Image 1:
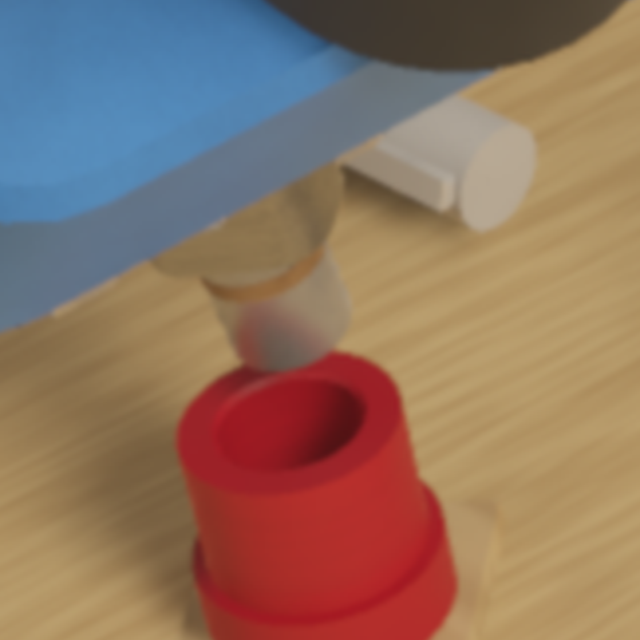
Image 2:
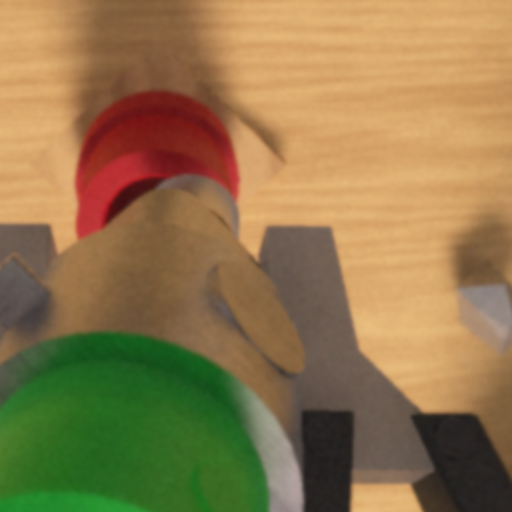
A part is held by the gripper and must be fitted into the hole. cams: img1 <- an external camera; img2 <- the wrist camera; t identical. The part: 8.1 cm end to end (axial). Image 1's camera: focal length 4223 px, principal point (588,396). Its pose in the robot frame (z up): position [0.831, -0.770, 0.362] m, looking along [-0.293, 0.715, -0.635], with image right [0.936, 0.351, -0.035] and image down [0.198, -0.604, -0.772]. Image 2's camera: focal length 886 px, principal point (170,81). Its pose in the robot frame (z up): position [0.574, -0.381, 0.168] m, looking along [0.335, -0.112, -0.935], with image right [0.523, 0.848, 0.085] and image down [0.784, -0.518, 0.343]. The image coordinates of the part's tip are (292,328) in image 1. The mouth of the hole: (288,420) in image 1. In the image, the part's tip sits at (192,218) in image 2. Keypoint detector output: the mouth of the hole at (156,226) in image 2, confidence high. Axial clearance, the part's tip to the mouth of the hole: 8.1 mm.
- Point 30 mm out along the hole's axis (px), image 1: (241,225)
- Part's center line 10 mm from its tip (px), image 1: (267,269)
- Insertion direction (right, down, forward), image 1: [0.14, 0.77, 0.62]
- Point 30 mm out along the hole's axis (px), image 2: (155,316)
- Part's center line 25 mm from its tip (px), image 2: (173,291)
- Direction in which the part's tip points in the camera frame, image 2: [0.13, -0.26, 0.96]
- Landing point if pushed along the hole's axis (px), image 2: (190,198)
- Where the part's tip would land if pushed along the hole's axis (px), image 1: (305,379)
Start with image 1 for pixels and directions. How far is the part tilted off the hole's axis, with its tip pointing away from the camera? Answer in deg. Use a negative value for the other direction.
3
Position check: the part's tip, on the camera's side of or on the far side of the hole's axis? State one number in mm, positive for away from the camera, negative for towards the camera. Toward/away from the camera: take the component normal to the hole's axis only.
7.3
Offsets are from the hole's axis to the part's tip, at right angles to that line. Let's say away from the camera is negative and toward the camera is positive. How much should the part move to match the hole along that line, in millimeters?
+7.3 mm
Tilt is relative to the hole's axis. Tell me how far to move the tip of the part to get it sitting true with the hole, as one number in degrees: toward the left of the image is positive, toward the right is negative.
7°
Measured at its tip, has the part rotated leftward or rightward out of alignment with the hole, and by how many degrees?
Rightward, 7°
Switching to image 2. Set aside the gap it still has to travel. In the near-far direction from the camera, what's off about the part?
It's too near the camera.
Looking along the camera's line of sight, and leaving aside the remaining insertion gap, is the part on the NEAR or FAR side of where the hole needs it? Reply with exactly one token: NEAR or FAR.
NEAR
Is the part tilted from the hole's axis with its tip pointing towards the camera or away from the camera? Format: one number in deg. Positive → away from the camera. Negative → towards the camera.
1
